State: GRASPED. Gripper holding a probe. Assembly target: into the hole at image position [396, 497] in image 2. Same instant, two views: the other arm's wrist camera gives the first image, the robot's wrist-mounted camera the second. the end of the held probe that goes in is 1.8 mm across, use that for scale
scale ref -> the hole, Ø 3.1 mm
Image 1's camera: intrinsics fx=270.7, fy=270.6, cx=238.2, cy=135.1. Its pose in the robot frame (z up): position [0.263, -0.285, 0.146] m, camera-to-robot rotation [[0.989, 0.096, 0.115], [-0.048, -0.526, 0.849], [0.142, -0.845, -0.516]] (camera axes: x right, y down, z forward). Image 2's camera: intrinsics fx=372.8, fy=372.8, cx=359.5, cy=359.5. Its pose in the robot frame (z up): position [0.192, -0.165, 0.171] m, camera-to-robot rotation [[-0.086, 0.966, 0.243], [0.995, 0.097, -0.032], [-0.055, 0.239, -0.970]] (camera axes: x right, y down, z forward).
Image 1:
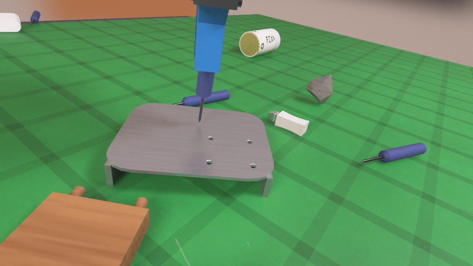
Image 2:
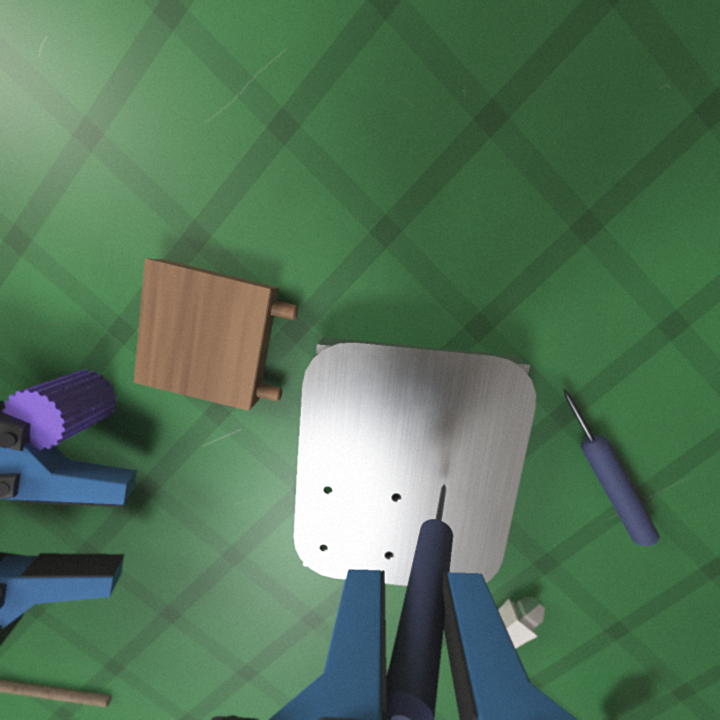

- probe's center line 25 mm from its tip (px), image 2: [435, 538]
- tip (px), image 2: [444, 484]
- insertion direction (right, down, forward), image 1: [-0.14, 0.84, 0.52]
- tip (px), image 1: [199, 122]
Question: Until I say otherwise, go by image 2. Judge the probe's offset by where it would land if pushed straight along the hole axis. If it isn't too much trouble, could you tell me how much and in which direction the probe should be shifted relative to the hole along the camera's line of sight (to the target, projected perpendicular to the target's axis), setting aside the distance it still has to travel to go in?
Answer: 3.6 mm away from the camera
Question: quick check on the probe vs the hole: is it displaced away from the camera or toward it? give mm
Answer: toward the camera, 3.6 mm
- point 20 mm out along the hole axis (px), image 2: [399, 540]
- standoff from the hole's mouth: 1.6 mm
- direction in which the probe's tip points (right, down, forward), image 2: [0.30, -0.26, 0.92]
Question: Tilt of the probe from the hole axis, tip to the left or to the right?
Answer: right
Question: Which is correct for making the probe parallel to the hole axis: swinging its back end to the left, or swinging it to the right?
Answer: right
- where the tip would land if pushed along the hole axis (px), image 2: [443, 481]
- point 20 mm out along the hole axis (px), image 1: [214, 107]
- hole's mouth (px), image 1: [210, 138]
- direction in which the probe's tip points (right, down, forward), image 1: [-0.21, 0.68, 0.70]
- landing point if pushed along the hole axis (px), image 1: [199, 124]
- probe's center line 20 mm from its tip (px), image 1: [203, 96]
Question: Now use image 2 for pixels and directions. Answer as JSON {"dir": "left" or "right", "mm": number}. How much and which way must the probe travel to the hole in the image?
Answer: {"dir": "left", "mm": 16.2}
